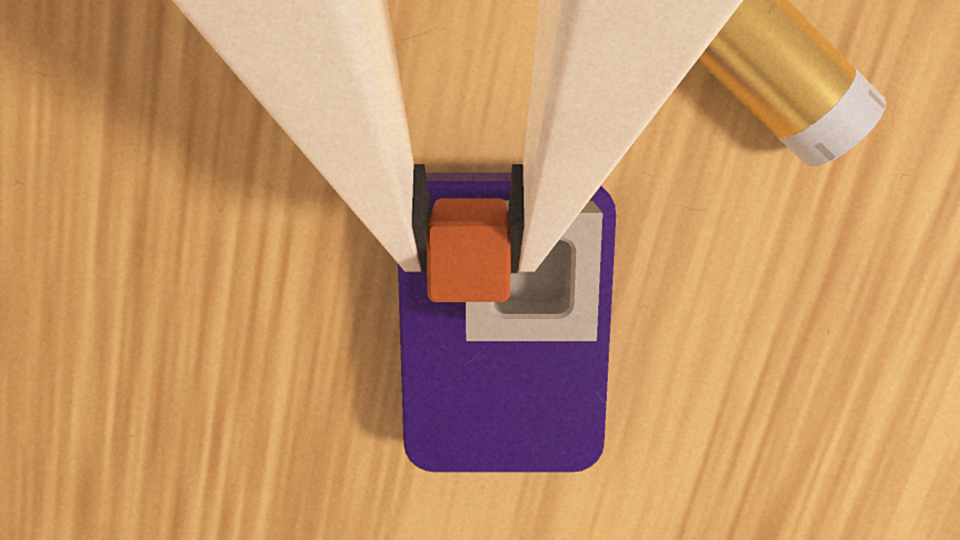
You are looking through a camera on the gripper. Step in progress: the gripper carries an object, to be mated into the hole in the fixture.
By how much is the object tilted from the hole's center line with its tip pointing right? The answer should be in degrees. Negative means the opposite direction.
+0.1

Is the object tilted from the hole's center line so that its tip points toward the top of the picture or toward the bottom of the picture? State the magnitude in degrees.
0.1 deg up

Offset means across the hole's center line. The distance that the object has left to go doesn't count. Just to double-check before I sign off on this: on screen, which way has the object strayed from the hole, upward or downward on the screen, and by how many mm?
Upward, 13 mm

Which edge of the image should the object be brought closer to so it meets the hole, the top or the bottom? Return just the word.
bottom

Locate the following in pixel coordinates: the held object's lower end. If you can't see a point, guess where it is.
(470, 233)

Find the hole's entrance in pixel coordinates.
(532, 278)

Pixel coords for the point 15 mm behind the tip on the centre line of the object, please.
(469, 247)

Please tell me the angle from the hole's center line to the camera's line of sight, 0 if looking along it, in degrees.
17.0

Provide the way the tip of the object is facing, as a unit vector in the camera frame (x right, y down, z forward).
[0.00, -0.28, 0.96]

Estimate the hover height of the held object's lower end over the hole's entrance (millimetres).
5

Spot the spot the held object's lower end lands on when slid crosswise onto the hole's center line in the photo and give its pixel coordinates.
(533, 283)

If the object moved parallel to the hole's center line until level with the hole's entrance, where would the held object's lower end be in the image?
(470, 229)

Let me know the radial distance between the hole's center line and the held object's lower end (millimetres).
21
